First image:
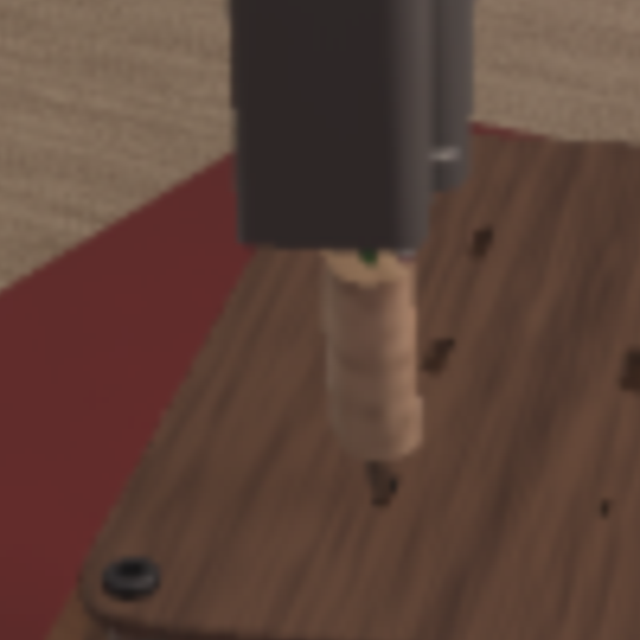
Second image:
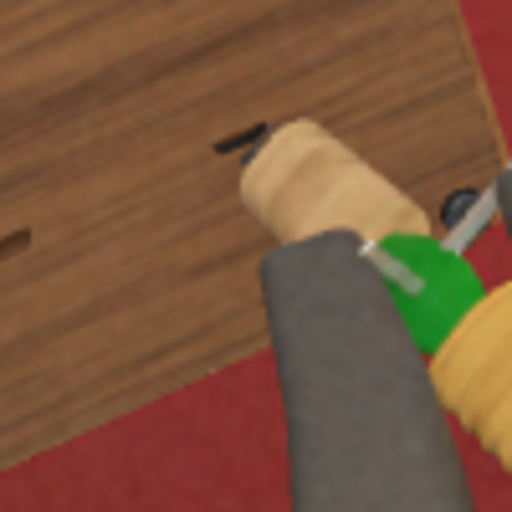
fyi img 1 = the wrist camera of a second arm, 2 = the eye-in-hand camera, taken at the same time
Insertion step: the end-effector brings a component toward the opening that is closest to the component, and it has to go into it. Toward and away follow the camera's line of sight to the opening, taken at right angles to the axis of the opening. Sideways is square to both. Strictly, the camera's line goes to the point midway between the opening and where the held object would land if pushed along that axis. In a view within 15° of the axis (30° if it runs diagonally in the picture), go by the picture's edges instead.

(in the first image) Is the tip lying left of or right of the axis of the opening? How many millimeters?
left, 0.8 mm
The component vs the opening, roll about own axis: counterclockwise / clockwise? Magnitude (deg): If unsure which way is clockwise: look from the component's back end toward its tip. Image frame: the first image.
counterclockwise, 27°
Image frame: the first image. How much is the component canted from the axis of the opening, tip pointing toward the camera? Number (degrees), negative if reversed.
-4
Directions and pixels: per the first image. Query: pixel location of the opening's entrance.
[385, 491]
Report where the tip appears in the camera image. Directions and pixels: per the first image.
[376, 485]
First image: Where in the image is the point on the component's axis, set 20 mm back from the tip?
[367, 294]
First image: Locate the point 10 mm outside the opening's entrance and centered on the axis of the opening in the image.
[383, 394]
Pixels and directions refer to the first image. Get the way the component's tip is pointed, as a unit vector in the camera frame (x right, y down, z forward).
[0.05, 0.86, 0.51]
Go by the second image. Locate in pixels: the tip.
[258, 144]
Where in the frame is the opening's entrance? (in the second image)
[240, 139]
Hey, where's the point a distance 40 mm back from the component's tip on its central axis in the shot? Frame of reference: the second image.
[479, 343]
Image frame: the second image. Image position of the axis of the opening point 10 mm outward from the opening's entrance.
[278, 183]
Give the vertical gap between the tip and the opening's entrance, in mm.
1.3 mm
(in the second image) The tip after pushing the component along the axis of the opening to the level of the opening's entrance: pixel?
[253, 138]
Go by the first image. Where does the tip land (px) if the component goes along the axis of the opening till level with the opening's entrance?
[377, 497]
